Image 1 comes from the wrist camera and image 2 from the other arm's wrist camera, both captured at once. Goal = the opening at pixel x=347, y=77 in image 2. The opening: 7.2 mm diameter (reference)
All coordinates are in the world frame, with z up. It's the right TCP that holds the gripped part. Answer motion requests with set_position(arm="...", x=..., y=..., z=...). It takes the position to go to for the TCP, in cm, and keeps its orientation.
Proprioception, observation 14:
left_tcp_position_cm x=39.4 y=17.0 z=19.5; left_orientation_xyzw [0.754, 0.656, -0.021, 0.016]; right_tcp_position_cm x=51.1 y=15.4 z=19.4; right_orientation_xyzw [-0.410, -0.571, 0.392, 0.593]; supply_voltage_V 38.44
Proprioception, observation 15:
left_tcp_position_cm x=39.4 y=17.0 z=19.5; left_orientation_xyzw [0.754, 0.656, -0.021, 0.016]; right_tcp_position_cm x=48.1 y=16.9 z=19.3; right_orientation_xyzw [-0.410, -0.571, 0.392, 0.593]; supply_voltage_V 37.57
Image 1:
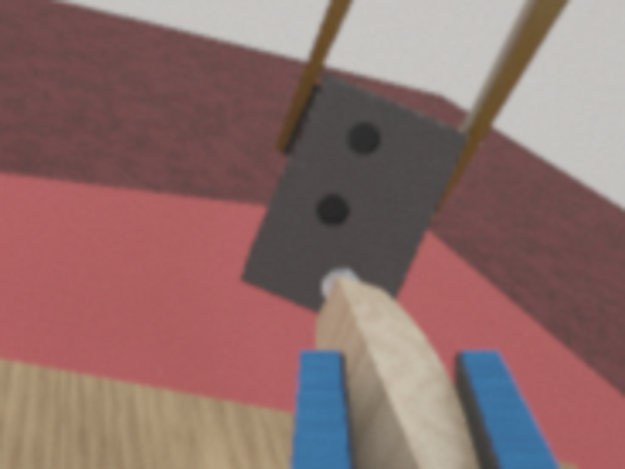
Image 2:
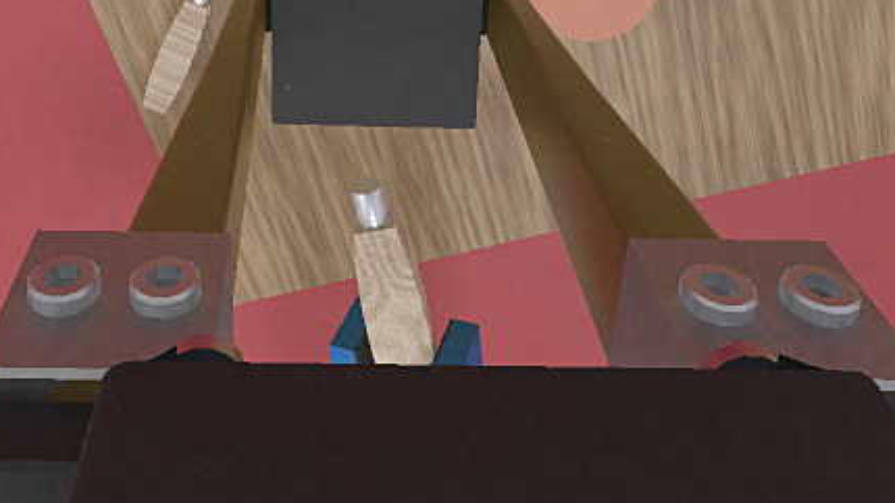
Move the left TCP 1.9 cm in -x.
set_position(arm="left", x=37.5, y=17.0, z=19.5)
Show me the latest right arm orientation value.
[-0.410, -0.571, 0.392, 0.593]
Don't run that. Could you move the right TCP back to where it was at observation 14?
set_position(arm="right", x=51.1, y=15.4, z=19.4)
